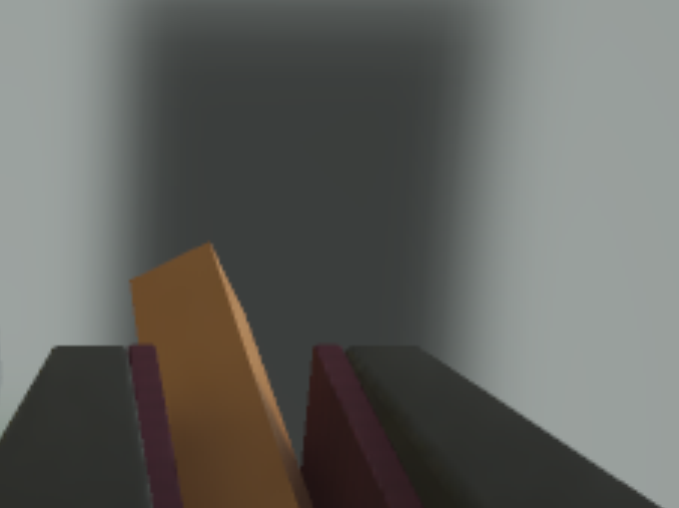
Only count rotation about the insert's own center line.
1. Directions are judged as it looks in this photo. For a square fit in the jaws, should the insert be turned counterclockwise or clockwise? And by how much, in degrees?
28° clockwise
